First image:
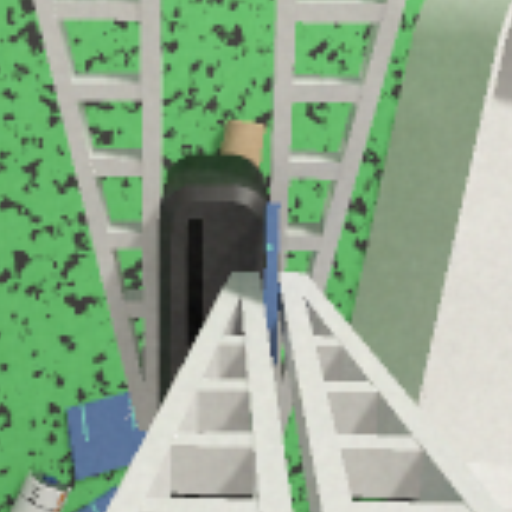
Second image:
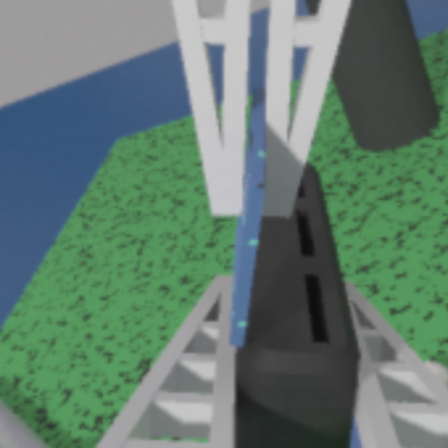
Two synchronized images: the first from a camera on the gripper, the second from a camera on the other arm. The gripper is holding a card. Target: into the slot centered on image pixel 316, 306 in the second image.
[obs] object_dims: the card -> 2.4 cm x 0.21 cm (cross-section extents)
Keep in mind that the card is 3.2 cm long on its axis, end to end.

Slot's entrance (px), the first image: (194, 283)
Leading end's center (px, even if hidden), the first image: (271, 274)
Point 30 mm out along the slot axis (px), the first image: (191, 352)
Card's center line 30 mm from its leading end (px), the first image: (271, 282)
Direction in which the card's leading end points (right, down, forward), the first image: [0.09, 0.03, 1.00]
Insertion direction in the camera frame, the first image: [0.04, -0.27, 0.96]
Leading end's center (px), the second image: (238, 292)
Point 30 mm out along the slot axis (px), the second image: (330, 137)
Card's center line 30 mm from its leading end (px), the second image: (257, 143)
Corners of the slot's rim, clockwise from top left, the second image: (303, 274), (318, 274), (330, 343), (312, 342)
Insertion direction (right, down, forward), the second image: [-0.03, 0.92, 0.40]
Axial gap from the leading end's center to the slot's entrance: 4 mm
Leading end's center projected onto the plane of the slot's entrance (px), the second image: (237, 312)
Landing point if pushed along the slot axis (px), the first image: (270, 266)

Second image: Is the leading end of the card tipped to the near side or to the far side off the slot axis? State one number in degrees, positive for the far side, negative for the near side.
17

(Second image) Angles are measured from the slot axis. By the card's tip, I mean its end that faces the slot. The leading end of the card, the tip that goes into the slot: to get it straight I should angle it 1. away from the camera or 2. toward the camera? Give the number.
2

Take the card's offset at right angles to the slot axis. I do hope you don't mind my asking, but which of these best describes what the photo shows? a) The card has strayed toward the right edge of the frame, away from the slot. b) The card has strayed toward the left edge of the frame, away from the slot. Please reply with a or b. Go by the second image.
b

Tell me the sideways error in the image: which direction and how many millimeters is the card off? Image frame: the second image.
Left, 13 mm

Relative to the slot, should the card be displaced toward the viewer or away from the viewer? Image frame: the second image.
Away from the viewer

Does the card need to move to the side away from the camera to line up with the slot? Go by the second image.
Yes
